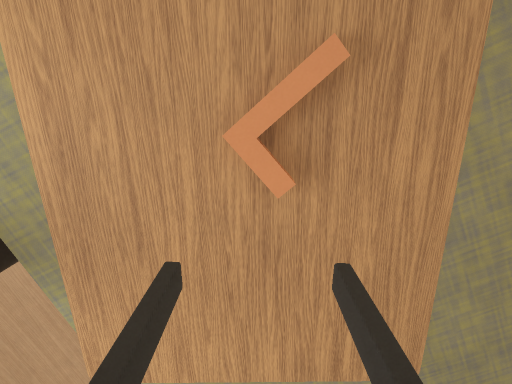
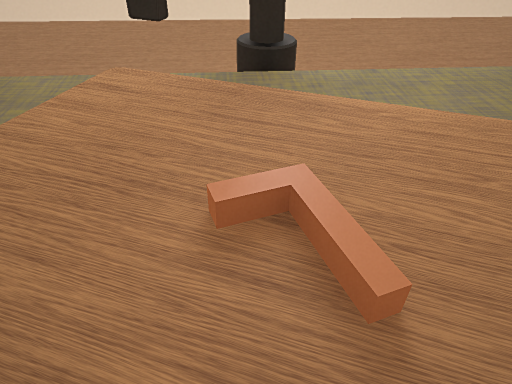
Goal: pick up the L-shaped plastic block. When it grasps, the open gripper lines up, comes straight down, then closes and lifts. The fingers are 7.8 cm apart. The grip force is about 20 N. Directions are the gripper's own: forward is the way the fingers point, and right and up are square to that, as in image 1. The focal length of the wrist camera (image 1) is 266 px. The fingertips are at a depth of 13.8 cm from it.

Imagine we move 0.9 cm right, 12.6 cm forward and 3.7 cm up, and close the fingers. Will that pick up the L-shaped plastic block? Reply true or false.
true
